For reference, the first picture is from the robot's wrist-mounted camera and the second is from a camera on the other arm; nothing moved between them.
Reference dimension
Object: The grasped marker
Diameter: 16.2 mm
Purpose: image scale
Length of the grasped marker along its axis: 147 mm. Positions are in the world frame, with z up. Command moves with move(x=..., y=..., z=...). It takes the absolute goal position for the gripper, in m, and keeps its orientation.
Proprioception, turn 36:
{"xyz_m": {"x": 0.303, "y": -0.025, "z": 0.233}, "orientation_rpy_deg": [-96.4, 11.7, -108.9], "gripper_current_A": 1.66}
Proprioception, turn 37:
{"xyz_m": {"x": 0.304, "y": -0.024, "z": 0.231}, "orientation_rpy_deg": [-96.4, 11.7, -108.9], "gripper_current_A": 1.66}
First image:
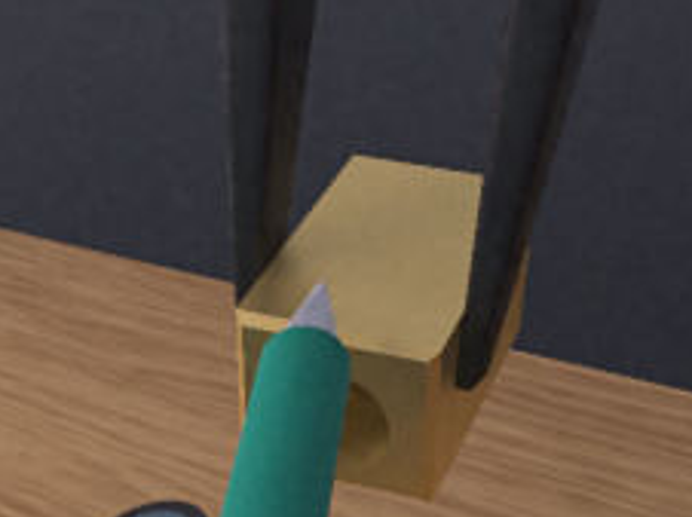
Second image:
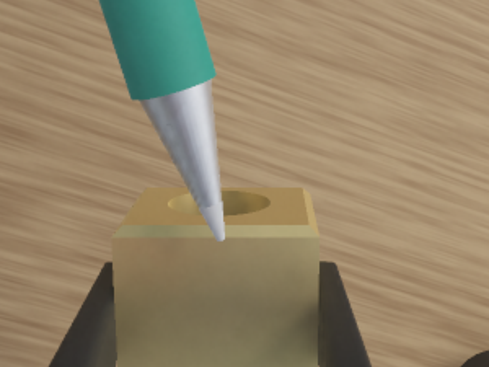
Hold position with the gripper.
move(x=0.304, y=-0.024, z=0.231)
